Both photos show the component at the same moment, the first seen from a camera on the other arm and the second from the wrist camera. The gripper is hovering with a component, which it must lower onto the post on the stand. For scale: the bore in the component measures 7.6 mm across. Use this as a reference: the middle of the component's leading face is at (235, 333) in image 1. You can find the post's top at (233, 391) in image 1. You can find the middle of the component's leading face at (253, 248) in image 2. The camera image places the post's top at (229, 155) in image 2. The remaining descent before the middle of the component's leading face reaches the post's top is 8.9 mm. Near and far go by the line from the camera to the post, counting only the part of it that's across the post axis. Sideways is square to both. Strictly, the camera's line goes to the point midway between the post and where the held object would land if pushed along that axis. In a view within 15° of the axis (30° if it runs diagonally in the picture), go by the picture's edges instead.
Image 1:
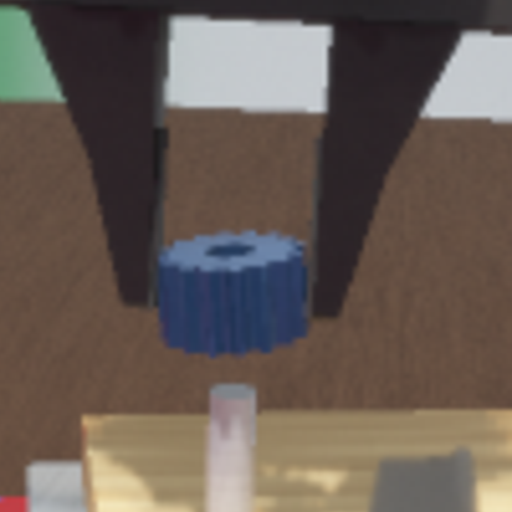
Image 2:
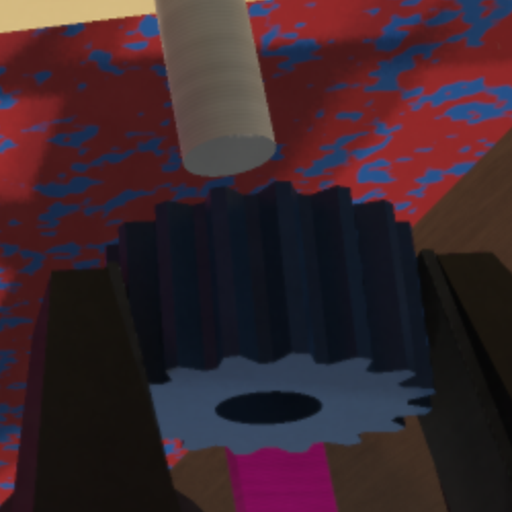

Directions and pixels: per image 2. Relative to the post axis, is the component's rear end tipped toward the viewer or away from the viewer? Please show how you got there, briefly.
If it were straight, the component would be seen about 67° from end-on
It's seen about 65° from end-on
Its rear end leans 67 - 65 = 2° toward the viewer, so its leading end points away from the viewer
Final answer: Toward
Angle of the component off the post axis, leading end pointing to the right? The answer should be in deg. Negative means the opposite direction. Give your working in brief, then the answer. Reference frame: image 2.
Leading end at (253, 248)
10 mm back along its center line: (264, 368)
If it were straight, that would be at (276, 368)
The difference has a component of 12.0 px to the left
At about 14.02 px/mm, that's 12.0 / 14.02 = 0.9 mm
Its rear end leans asin(0.9 / 10) = 5° that way, so its leading end points to the right
Final answer: +5
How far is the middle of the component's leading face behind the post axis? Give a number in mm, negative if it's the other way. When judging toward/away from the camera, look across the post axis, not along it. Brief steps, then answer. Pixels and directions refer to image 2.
Image 2: leading end at (253, 248), post at (229, 155)
Image 1: leading end at (235, 333), post at (233, 391)
Let g be the gap along the axis, d the offset away from image 2's camera, and s the offset to the right in image 2
s ≈ 0.4 mm
In image 2 it looks 7.5 mm out along the axis: 0.9 g + 0.44 d = 7.5
In image 1 it looks 8.8 mm out along the axis: 0.94 g - 0.31 d + 0.11 s = 8.8
Solving: g = 8.9 mm, d = -1.2 mm
Final answer: -1.2
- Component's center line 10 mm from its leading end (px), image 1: (231, 271)
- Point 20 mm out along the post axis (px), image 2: (274, 387)
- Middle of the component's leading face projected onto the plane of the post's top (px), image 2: (233, 148)
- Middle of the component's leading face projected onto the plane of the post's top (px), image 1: (233, 388)
